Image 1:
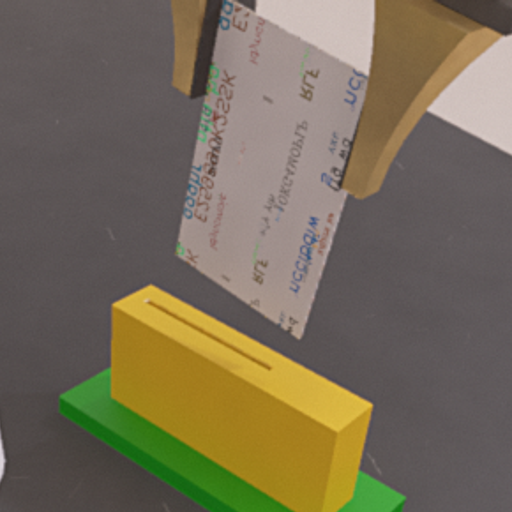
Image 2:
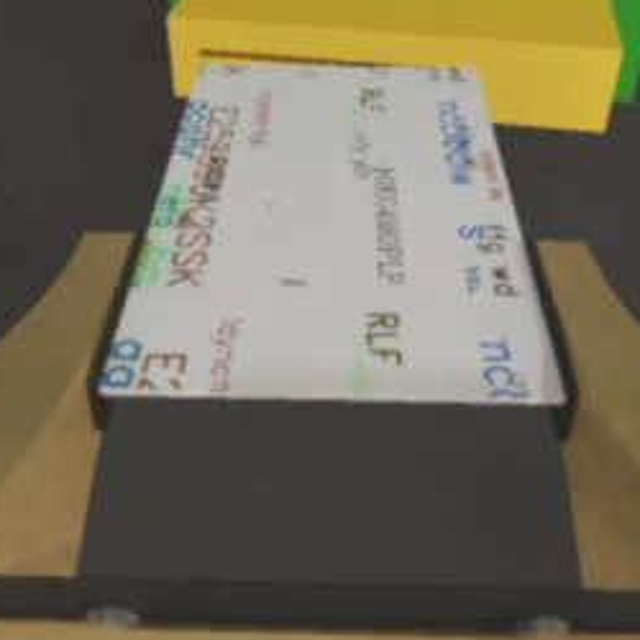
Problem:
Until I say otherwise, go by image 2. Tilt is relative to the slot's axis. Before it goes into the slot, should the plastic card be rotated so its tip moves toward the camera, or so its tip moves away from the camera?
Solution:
It should be rotated so its tip moves toward the camera.
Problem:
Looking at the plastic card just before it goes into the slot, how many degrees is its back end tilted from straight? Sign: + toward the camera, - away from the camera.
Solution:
+3°
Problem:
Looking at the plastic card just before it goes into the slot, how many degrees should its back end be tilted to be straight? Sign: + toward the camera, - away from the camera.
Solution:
-3°
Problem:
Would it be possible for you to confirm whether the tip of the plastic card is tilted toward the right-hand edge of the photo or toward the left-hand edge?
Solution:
It is tilted toward the left-hand edge.
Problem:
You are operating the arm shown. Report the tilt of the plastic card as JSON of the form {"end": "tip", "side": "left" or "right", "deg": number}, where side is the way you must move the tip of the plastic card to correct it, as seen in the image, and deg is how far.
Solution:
{"end": "tip", "side": "right", "deg": 7}
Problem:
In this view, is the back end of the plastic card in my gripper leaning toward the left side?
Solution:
No
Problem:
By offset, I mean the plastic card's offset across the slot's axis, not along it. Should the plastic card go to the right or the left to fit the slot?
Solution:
It should go to the left.
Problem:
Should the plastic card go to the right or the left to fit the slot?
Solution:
It should go to the left.
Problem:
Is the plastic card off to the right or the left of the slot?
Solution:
It's off to the right.
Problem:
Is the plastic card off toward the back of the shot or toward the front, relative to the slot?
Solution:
Toward the front
